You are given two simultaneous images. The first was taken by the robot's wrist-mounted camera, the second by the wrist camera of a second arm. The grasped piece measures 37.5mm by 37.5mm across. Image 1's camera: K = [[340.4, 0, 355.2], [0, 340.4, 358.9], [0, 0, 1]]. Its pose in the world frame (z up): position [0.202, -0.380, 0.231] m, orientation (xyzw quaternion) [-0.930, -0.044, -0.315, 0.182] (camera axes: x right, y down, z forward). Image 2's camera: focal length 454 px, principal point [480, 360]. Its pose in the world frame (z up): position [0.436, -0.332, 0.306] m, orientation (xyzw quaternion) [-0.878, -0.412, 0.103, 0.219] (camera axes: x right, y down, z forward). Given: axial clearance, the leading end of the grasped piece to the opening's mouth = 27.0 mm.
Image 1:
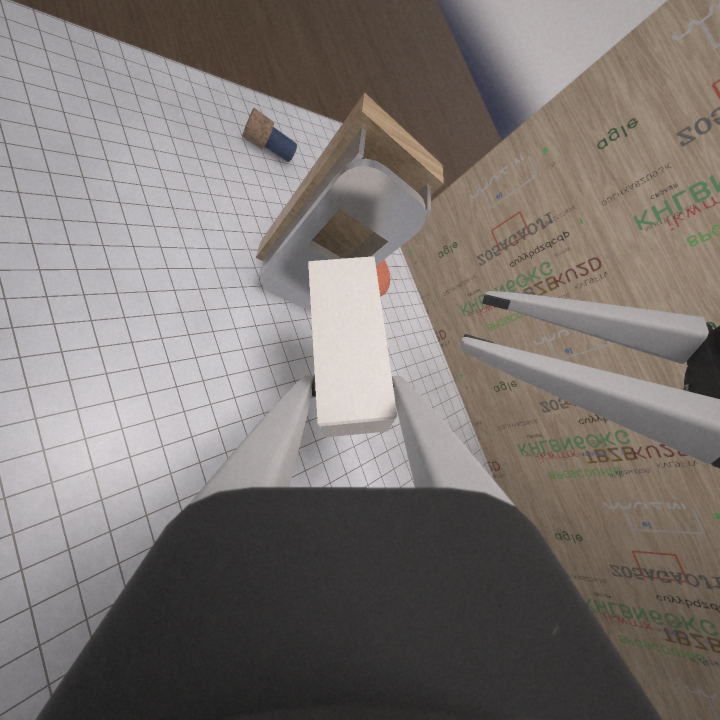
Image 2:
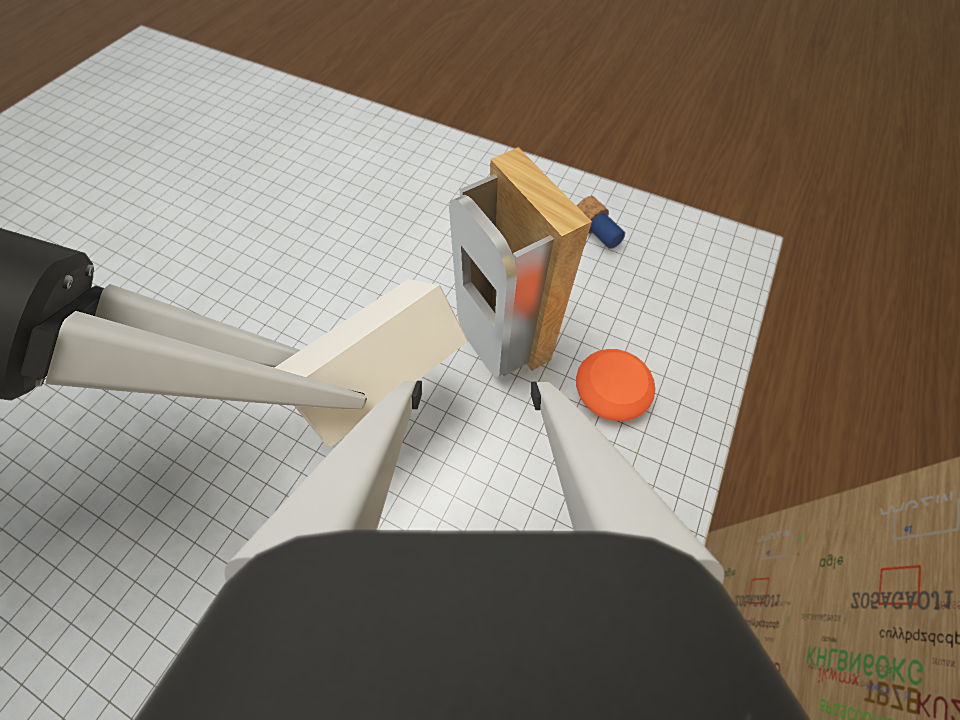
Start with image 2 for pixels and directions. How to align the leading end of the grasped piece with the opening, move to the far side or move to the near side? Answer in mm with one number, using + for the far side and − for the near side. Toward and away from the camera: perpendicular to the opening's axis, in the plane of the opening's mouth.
-0.8
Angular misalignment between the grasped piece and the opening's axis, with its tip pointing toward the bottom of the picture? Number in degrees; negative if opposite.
-8
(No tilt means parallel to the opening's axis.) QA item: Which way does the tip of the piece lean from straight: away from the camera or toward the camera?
The tip leans 8° away from the camera.
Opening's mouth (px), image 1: [347, 243]
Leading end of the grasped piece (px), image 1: [342, 276]
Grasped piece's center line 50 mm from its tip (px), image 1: [349, 351]
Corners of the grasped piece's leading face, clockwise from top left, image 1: [310, 261], [372, 256], [369, 290], [316, 294]
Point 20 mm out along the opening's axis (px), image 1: [344, 267]
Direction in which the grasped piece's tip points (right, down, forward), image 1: [-0.10, -0.93, 0.36]
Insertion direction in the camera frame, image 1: [0.08, -0.89, 0.44]
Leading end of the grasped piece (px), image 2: [438, 308]
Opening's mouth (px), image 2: [478, 287]
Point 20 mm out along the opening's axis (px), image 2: [448, 302]
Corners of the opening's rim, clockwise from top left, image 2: [460, 244], [496, 290], [494, 328], [463, 285]
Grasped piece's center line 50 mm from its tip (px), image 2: [368, 359]
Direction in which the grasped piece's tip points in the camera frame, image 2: [0.73, -0.59, 0.35]
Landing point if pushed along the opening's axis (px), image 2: [478, 289]
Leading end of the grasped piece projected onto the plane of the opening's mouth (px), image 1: [346, 244]
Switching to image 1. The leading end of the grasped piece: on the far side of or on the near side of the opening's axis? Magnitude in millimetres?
Far side, 0.9 mm
